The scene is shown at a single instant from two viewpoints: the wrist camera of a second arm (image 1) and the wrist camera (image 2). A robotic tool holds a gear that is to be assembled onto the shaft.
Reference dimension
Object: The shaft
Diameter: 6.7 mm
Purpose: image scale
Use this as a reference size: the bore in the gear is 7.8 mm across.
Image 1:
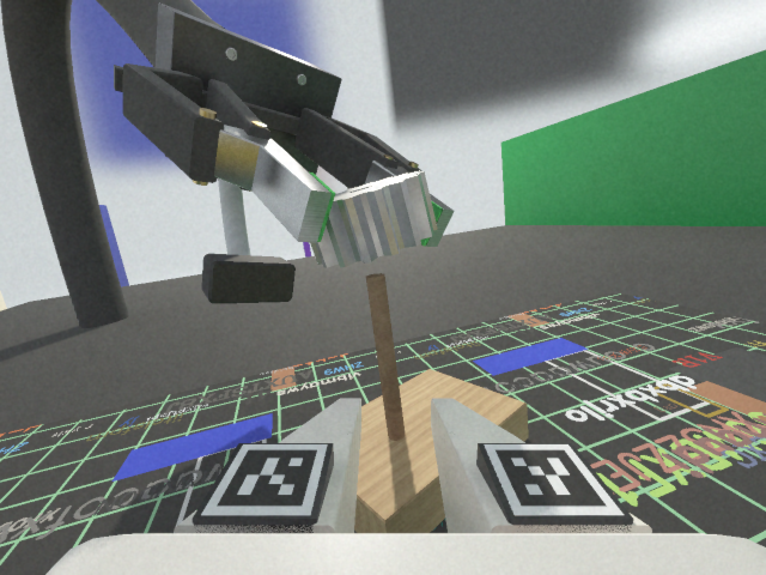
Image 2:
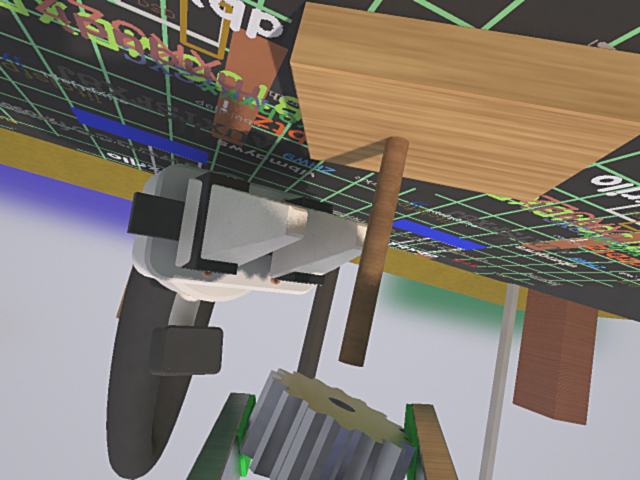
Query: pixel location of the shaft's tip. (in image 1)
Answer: x=375, y=275

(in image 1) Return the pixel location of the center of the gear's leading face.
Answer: x=376, y=243

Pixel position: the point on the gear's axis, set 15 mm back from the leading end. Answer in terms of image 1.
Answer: x=363, y=199

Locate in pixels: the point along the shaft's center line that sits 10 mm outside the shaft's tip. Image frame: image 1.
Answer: x=371, y=247

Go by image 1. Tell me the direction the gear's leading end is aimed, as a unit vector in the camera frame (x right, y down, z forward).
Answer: [0.27, 0.90, 0.33]

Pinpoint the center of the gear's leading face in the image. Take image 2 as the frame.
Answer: x=341, y=404

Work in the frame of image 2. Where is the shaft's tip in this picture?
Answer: x=350, y=363

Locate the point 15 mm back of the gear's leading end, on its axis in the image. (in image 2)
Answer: x=318, y=460

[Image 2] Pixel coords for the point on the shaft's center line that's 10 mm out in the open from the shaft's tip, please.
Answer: x=342, y=403

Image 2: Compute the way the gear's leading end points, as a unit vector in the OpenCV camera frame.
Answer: [0.41, -0.90, 0.15]

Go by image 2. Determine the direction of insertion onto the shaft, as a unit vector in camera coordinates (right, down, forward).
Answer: [0.23, -0.96, 0.17]

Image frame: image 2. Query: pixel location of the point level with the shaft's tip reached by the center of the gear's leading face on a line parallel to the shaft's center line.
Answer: x=350, y=362

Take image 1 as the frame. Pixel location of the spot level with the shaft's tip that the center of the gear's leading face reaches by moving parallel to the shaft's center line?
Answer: x=380, y=275

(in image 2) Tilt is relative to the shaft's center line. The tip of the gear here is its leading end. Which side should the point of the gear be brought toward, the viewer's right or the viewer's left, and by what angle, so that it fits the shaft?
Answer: The viewer's left, 11°

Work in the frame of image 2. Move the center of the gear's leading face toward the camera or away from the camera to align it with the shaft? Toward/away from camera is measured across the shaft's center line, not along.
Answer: Toward

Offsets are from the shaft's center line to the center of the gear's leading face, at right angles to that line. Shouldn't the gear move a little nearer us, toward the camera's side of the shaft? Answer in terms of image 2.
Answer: Yes
